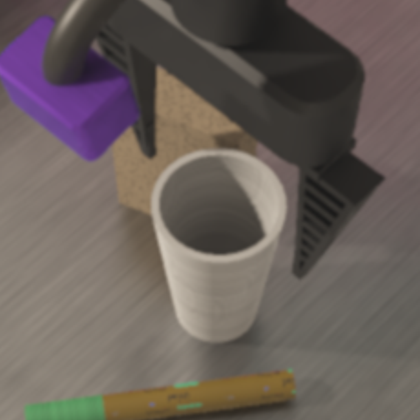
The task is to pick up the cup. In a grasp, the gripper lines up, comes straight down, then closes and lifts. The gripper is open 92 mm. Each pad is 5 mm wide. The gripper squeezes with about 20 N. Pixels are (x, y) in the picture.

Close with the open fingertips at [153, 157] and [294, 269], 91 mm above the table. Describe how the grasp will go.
It's held firmly, and lifts cleanly.
